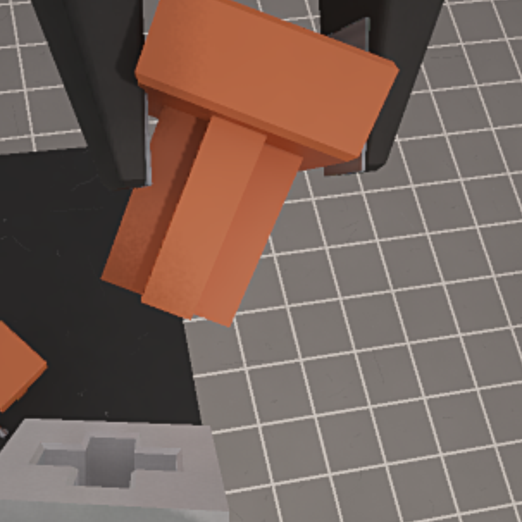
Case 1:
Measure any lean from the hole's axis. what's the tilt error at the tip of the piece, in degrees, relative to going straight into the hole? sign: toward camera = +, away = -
-3°
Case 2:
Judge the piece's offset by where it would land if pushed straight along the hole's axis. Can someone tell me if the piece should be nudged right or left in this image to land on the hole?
It should be nudged left.
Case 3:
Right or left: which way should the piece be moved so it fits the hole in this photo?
left
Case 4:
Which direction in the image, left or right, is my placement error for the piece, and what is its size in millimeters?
Right, 10.1 mm
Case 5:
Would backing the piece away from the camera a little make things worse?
Yes
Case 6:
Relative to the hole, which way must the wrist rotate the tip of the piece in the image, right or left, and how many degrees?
Right, 20 degrees
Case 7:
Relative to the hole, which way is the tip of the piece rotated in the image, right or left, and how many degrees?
Left, 20 degrees
